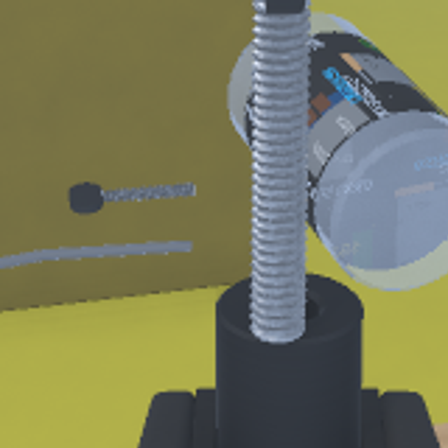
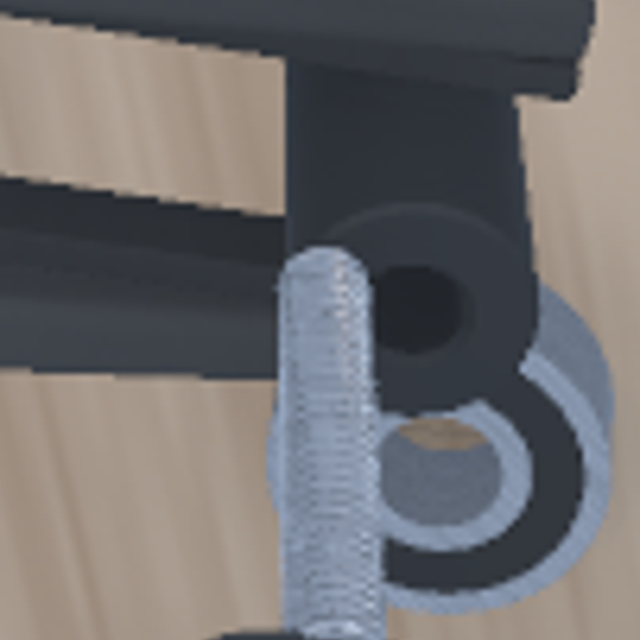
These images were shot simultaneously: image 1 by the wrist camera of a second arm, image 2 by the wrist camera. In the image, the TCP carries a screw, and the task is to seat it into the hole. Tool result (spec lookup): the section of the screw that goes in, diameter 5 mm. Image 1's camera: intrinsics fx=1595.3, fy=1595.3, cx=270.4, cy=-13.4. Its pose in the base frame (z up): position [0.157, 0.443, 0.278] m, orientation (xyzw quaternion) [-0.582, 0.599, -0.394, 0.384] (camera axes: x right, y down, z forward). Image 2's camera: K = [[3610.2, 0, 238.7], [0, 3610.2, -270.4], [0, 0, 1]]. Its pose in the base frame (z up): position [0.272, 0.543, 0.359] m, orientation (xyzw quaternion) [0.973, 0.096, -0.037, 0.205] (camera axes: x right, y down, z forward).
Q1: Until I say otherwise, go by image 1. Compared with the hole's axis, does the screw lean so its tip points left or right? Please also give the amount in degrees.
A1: left, 1°
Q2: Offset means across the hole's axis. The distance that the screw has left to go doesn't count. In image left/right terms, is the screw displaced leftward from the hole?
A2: Yes
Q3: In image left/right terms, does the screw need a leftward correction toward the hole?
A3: No
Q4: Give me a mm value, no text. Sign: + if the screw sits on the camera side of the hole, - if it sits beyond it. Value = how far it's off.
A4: 5.2
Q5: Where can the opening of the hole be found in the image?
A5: (289, 304)
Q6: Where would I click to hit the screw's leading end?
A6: (277, 330)
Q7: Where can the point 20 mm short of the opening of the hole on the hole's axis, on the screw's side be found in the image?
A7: (290, 102)
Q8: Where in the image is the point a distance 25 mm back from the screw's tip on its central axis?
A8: (281, 66)
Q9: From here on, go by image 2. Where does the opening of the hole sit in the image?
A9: (413, 315)
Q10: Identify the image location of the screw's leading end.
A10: (323, 283)
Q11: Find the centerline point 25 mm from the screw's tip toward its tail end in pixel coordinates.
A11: (332, 582)
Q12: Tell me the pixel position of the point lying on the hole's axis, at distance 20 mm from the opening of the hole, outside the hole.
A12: (426, 546)
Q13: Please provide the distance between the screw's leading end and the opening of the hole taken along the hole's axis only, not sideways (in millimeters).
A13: 0.2 mm
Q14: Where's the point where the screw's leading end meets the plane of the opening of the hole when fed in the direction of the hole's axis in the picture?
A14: (323, 282)
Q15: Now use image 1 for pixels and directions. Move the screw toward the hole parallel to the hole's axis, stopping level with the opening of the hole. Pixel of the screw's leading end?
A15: (277, 332)
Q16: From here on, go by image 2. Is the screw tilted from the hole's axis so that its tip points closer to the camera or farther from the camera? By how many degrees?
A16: closer, 1°
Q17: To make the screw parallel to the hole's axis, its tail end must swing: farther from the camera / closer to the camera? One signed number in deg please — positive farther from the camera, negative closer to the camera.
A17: -1
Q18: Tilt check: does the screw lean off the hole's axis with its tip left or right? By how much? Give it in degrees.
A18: 0°
